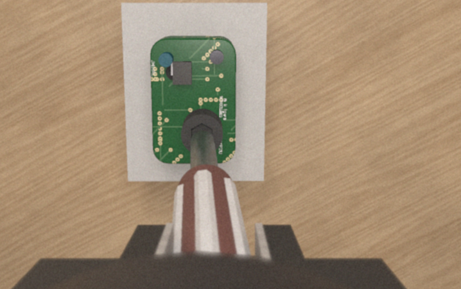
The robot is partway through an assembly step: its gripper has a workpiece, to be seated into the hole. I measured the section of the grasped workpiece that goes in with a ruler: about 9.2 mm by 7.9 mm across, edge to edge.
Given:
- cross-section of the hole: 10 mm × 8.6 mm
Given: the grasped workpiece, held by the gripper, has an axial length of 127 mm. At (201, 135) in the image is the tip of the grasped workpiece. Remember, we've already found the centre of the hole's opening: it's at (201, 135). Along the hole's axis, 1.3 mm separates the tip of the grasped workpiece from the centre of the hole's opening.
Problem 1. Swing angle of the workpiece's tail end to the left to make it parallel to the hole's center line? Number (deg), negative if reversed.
2
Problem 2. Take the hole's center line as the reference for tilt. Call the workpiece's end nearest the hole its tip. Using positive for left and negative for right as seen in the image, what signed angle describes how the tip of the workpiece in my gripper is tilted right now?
2°
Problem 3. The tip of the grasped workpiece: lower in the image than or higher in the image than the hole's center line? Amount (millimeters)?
higher, 0.3 mm
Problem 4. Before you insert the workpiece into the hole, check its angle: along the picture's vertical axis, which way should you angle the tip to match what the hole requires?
Down
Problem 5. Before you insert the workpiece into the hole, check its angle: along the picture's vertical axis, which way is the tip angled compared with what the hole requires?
Up
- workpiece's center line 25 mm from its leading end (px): (203, 154)
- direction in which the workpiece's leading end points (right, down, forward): [-0.06, -0.25, 0.97]
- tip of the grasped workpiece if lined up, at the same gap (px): (201, 135)
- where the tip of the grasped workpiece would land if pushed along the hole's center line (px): (201, 134)
